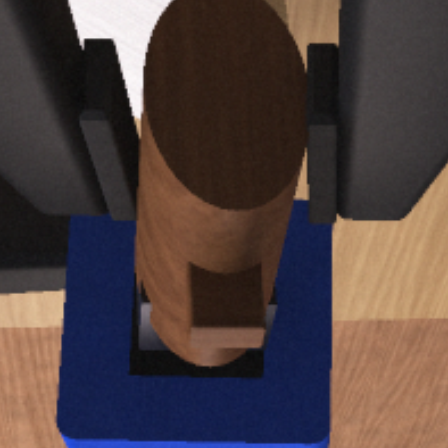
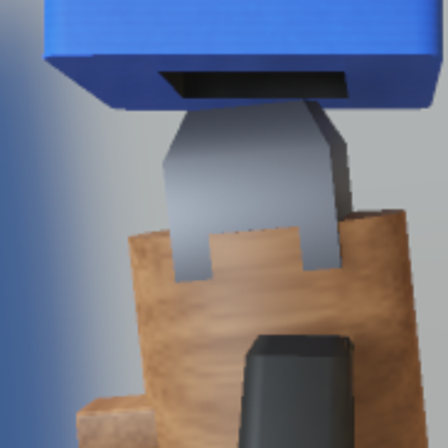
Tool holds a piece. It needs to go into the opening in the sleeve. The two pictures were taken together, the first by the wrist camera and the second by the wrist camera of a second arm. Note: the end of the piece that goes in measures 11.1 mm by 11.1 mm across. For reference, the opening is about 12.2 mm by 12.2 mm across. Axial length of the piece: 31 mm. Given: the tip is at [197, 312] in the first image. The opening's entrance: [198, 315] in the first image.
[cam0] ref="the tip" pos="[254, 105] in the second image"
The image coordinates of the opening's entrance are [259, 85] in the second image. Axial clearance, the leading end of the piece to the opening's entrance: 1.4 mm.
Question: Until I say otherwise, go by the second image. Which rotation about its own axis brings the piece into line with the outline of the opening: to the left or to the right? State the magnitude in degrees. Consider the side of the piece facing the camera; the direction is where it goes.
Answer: 4.8° right
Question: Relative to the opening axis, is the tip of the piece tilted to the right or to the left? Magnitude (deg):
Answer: 5.9° left
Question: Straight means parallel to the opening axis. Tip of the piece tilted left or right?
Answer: Left
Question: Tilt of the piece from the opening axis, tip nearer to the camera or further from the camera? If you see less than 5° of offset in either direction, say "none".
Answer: Nearer
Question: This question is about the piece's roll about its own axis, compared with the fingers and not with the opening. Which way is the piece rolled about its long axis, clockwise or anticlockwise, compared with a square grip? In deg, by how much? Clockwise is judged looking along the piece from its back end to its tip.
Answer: 5.3° anticlockwise
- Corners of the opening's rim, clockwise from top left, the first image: [135, 254], [265, 257], [263, 378], [128, 375]
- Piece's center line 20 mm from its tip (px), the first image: [215, 185]
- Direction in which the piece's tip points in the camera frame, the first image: [-0.19, 0.36, 0.91]
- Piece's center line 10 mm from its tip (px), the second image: [269, 248]
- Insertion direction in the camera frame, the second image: [-0.01, -1.00, 0.06]
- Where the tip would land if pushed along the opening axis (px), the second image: [254, 85]
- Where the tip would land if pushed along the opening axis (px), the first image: [198, 318]
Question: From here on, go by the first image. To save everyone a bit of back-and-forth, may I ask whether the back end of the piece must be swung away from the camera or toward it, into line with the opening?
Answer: Toward
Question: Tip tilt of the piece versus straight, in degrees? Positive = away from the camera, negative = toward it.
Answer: -4.0°
